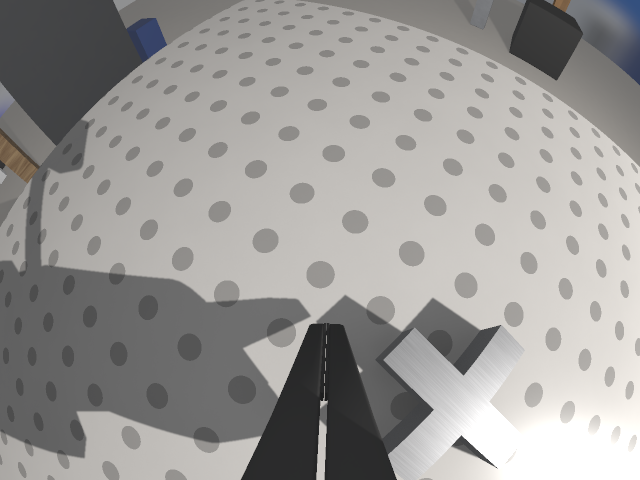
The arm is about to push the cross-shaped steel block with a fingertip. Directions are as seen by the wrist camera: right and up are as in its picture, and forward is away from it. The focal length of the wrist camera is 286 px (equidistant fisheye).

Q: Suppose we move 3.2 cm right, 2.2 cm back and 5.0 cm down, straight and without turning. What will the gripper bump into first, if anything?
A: The cross-shaped steel block

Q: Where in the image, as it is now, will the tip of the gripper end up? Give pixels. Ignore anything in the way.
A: (403, 449)
